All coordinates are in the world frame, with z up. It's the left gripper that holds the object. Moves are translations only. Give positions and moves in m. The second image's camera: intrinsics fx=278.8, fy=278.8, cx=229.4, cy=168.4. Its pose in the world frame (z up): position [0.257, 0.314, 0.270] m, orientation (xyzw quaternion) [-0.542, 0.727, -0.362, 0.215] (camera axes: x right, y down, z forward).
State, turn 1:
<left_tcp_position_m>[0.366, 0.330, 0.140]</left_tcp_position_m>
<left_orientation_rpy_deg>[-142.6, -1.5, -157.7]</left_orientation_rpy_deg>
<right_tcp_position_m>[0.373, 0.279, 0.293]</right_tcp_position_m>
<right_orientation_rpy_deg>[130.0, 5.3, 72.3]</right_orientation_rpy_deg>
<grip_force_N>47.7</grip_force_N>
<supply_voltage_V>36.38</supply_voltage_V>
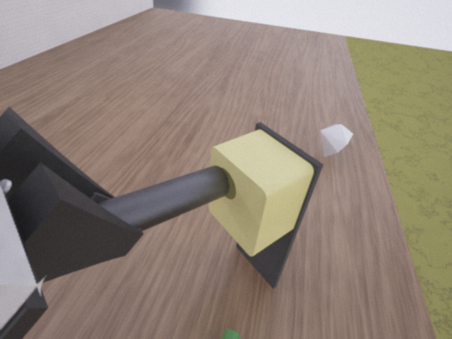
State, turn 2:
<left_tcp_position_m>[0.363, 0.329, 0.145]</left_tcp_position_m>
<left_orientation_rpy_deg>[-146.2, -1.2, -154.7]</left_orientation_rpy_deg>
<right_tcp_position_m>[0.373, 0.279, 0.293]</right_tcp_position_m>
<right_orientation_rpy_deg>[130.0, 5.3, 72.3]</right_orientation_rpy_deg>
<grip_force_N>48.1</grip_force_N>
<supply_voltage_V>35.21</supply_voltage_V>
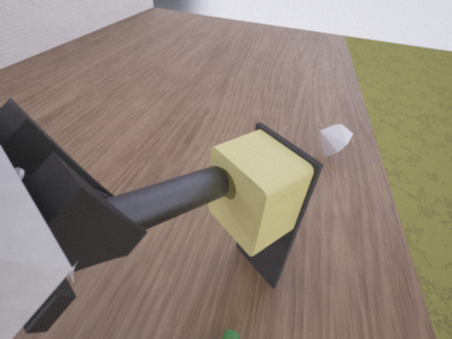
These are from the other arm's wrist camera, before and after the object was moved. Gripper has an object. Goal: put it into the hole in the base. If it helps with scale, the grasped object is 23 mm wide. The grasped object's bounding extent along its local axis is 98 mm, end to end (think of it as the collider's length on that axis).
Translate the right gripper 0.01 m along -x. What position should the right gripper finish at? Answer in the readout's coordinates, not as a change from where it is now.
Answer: [0.363, 0.279, 0.293]
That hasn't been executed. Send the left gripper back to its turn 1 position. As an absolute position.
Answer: [0.366, 0.330, 0.140]
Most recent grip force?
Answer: 48.1 N
